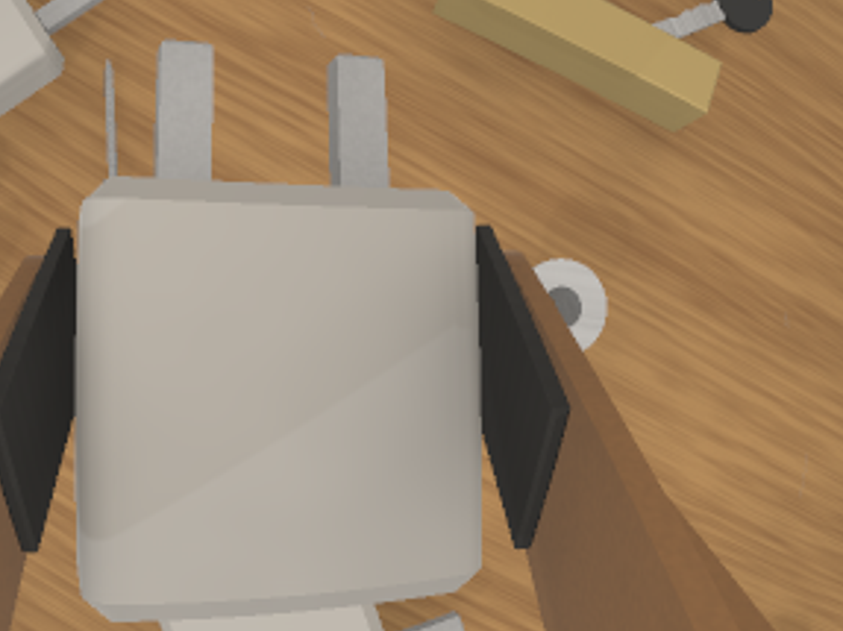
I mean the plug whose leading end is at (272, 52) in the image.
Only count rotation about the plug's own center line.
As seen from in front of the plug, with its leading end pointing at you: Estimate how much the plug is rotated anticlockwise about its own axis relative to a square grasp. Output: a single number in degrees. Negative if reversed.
15
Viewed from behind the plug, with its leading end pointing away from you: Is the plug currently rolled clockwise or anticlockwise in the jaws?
clockwise
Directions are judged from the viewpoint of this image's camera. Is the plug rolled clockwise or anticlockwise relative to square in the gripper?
clockwise
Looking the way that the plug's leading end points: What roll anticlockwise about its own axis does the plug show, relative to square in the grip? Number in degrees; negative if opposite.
-15
